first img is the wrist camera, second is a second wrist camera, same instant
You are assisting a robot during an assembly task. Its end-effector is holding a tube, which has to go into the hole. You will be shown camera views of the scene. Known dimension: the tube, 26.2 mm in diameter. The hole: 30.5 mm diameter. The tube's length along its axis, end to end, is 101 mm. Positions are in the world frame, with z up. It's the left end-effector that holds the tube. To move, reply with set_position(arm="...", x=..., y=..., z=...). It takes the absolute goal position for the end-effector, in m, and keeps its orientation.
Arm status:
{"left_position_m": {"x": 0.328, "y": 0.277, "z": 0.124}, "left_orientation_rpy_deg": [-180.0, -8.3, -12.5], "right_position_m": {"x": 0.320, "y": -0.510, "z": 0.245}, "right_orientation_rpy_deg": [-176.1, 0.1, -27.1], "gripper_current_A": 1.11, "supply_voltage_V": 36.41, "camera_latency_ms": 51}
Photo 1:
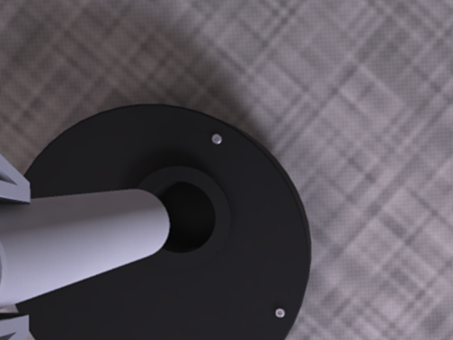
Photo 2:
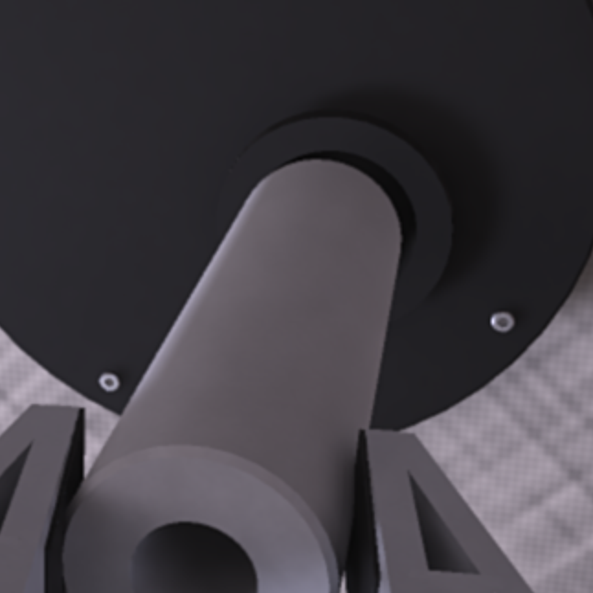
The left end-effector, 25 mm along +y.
set_position(arm="left", x=0.328, y=0.302, z=0.124)
